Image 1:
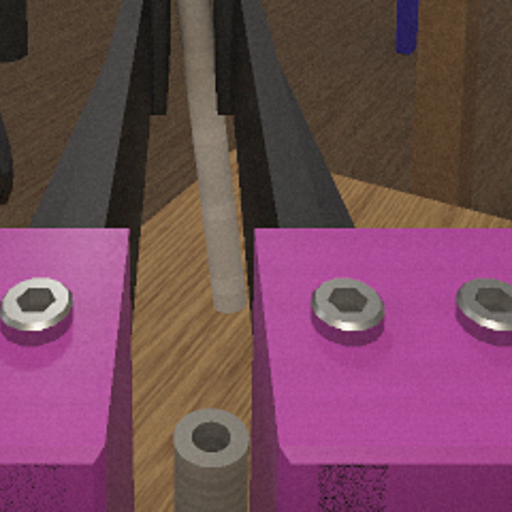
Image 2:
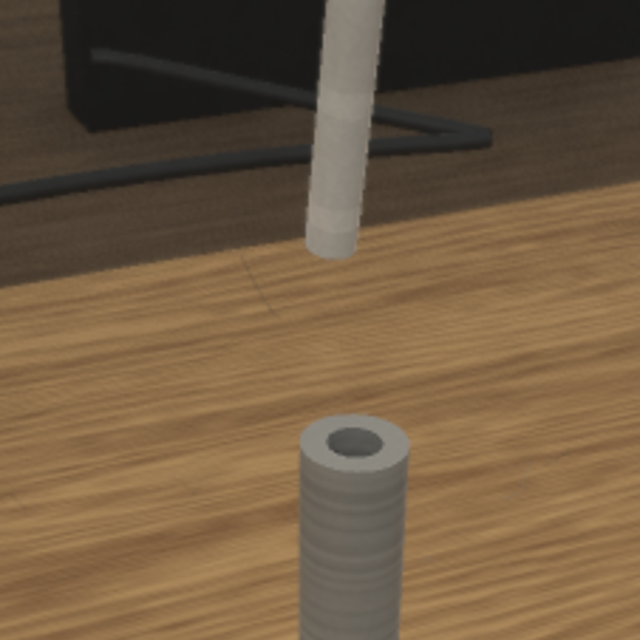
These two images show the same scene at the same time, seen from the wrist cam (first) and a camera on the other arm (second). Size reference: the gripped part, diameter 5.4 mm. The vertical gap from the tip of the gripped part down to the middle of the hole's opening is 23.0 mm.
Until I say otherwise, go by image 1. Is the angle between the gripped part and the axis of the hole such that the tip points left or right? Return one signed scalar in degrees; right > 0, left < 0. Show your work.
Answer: Tip at (230, 303)
30 mm back along its center line: (208, 124)
If it were straight, that would be at (231, 127)
The difference has a component of 23.4 px left
At about 6.33 px/mm, that's 23.4 / 6.33 = 3.7 mm
Its top leans asin(3.7 / 30) = 7° that way, so its tip points right
So: 7
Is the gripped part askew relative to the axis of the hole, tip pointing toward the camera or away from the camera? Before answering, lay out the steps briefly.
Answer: If it were straight, the gripped part would be seen about 56° from end-on
It's seen about 58° from end-on
Its top leans 58 - 56 = 2° away from the camera, so its tip points toward the camera
So: toward
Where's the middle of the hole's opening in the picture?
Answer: (211, 436)
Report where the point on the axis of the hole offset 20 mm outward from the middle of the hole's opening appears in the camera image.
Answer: (211, 325)
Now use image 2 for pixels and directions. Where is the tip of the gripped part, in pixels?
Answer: (330, 244)
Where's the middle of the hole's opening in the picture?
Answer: (354, 442)
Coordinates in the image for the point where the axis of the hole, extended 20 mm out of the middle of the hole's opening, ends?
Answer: (359, 276)
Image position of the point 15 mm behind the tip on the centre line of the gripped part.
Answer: (344, 109)
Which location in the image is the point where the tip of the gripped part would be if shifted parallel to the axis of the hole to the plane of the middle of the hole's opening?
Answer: (327, 438)
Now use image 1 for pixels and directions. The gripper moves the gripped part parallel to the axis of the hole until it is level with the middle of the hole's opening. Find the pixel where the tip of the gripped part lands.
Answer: (229, 431)
